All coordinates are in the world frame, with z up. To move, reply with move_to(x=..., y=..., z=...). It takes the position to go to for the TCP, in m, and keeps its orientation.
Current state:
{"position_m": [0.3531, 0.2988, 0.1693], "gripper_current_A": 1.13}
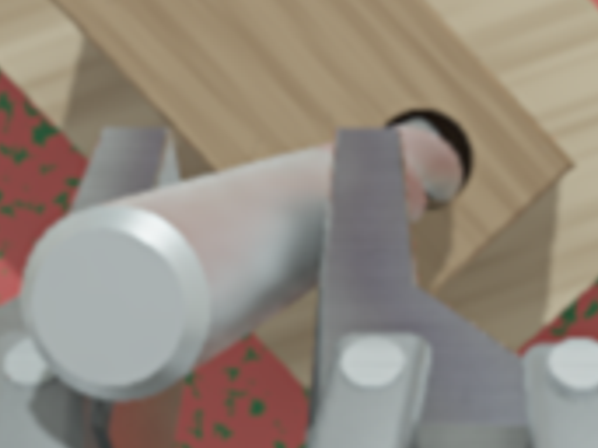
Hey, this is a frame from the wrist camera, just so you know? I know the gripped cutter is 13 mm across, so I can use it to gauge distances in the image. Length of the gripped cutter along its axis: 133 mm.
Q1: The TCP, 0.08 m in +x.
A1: move_to(x=0.4331, y=0.2988, z=0.1693)
